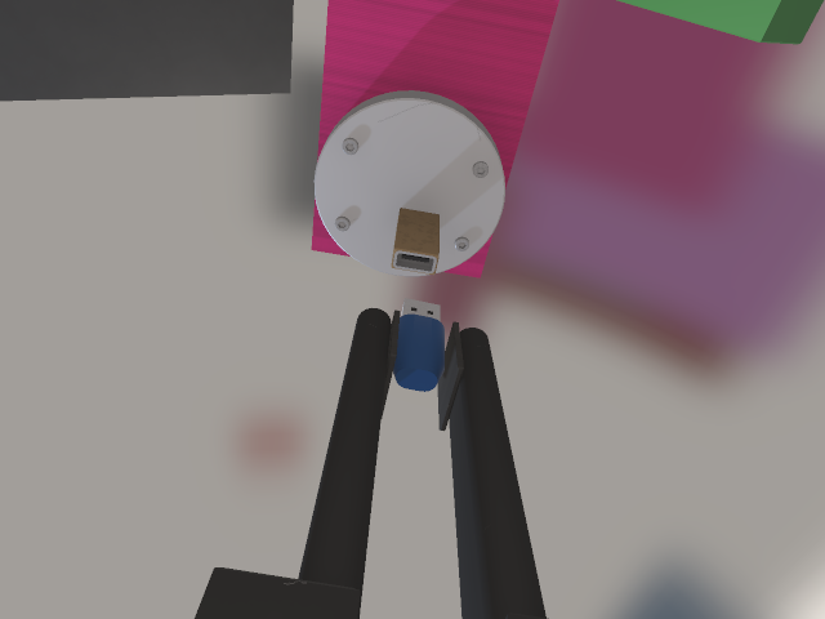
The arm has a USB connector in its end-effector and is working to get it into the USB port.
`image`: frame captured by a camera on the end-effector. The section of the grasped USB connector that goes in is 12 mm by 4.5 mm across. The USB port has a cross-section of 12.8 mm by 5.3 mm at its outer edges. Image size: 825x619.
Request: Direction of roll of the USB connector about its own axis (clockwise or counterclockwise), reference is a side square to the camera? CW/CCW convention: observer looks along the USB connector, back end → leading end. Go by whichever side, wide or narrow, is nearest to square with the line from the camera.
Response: clockwise
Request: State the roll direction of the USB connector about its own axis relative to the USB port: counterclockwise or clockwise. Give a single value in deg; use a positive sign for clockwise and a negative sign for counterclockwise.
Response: 2
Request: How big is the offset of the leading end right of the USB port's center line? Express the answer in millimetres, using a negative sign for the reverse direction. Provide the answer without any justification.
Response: 3.2
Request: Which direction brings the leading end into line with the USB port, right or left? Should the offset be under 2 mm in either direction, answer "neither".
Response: left
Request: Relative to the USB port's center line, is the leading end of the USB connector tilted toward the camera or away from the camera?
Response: away
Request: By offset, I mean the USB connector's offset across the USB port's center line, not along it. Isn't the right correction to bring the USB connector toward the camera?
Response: Yes
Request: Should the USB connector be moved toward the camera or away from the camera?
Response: toward the camera
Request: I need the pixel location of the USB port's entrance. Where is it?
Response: x=414, y=262
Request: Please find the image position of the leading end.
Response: x=421, y=306
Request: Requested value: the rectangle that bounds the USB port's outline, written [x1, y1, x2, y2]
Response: [395, 252, 434, 271]
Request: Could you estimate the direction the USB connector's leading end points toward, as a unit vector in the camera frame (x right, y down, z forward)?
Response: [0.05, -0.56, 0.83]
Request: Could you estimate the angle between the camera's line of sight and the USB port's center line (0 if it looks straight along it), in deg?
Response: 31°
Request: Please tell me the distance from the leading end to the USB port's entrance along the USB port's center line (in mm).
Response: 17.6 mm
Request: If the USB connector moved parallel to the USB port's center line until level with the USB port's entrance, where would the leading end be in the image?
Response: x=422, y=277
